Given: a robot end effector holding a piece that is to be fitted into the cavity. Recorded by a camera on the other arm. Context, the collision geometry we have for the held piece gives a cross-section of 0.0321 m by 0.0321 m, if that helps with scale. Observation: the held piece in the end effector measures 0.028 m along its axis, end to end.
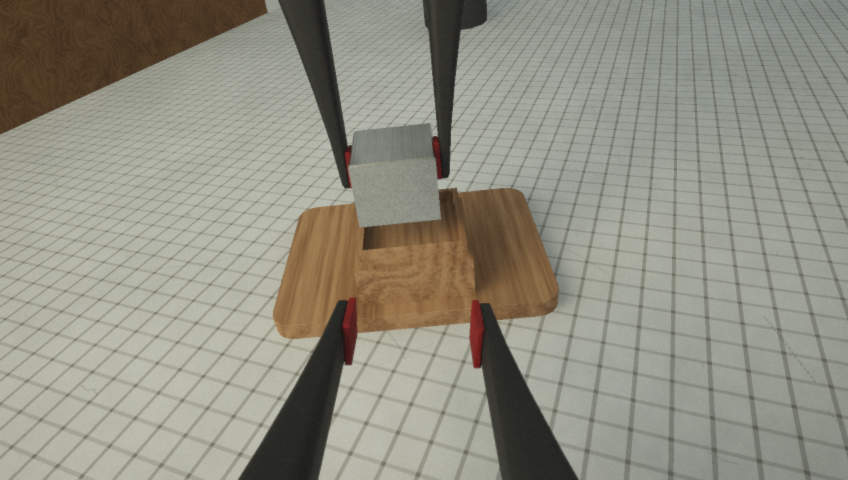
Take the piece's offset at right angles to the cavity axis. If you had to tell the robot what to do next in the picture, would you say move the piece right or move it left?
I'd say move it right.
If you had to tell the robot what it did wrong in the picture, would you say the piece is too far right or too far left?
I'd say it's too far left.
